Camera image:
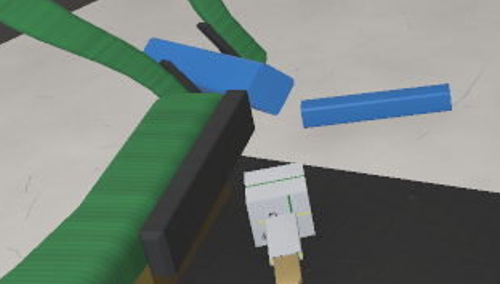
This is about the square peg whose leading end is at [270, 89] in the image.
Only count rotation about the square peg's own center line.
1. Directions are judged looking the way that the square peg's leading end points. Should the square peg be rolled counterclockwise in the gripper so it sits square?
yes
